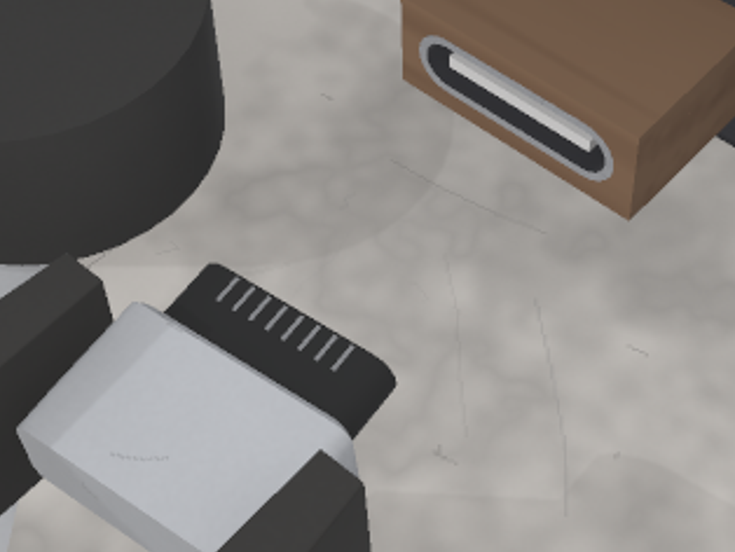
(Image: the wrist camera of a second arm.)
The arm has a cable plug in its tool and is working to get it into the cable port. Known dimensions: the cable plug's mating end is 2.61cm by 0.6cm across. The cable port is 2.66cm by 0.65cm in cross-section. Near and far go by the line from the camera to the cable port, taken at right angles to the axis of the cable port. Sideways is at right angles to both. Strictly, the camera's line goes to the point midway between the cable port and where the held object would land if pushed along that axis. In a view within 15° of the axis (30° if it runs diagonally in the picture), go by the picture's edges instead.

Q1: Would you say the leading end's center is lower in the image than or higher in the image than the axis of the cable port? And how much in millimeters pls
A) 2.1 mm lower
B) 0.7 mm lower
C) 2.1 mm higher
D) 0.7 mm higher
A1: A

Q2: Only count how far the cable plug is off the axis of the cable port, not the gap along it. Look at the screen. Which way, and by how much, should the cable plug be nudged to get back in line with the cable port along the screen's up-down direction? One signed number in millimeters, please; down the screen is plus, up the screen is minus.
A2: -2.1 mm

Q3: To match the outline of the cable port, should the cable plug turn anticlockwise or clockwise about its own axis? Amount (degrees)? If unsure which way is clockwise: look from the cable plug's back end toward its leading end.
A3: 0 degrees

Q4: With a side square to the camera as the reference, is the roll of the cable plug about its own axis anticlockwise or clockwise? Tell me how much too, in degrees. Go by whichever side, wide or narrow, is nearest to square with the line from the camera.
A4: Anticlockwise, 26 degrees

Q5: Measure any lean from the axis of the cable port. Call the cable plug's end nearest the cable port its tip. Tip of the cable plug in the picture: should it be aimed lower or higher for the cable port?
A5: lower

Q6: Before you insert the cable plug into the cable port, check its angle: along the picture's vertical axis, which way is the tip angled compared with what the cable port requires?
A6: Up

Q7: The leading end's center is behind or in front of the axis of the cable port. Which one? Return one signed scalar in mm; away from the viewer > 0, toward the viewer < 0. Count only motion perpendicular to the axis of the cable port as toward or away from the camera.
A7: 4.1
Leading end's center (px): [300, 323]
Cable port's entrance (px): [513, 107]
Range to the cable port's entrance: 20.7 cm

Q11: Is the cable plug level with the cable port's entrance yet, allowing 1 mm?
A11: No
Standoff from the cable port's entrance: 36.2 mm
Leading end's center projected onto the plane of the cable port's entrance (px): [511, 132]
